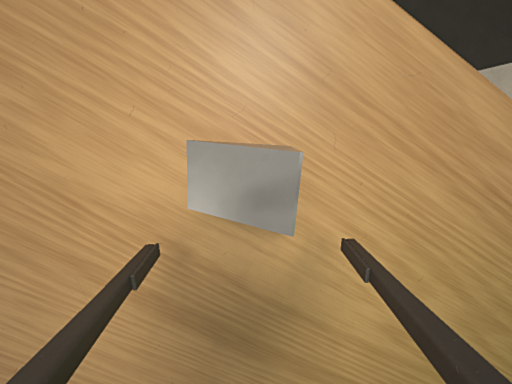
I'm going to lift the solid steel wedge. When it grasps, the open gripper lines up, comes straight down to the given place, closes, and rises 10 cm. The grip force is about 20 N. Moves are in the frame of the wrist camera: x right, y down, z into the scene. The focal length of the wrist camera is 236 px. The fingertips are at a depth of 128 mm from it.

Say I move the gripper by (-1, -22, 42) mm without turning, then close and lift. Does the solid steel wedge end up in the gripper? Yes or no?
No
